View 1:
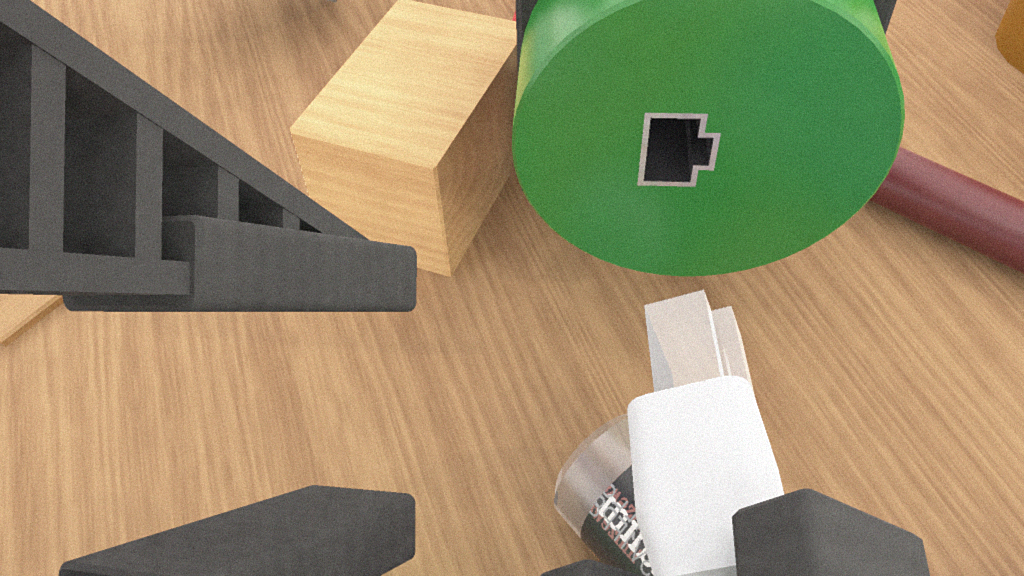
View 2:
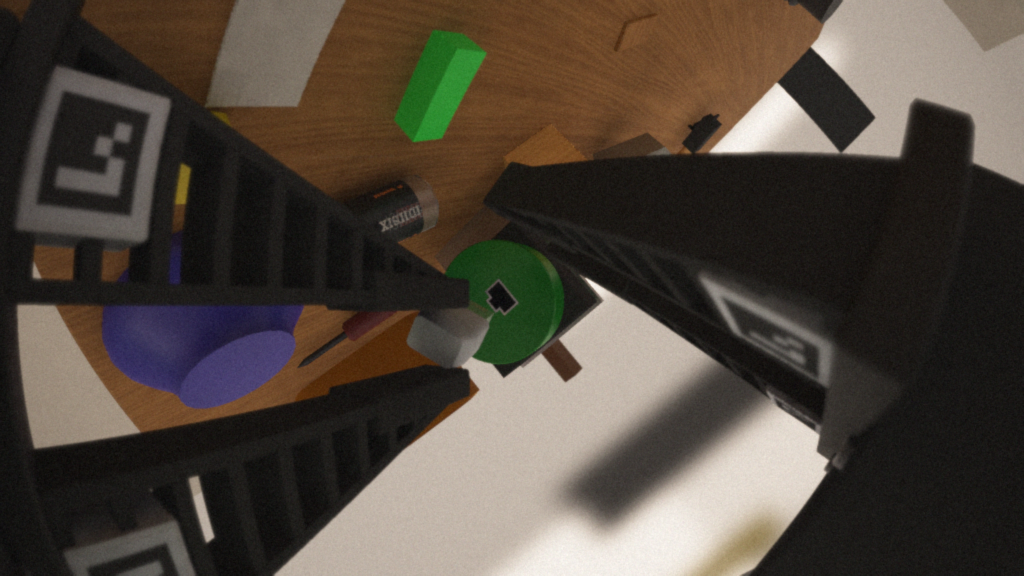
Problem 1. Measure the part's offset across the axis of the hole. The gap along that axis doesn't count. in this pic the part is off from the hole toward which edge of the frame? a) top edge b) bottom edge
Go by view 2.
b

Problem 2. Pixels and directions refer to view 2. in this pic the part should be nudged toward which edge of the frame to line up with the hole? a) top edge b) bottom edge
a

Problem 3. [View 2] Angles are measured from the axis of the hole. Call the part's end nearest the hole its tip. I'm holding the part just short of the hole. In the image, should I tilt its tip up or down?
Down

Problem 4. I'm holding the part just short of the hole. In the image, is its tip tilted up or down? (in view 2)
Up

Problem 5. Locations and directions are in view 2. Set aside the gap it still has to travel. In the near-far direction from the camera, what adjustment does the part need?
Move it farther from the camera.

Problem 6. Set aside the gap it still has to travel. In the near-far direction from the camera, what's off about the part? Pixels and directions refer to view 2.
It's too near the camera.

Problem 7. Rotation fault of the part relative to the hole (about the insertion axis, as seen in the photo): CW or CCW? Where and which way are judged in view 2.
CCW

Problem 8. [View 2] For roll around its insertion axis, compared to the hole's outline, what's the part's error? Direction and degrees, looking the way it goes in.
Counterclockwise 21°

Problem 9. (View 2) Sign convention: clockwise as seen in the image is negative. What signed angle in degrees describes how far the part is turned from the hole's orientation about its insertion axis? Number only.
21

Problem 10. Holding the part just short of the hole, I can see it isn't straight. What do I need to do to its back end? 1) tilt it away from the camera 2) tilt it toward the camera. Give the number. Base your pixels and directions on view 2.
1

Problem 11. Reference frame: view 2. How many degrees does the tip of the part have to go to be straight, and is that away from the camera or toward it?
2°, toward the camera

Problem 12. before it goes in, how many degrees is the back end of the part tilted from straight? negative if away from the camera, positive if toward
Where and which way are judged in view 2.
+2°
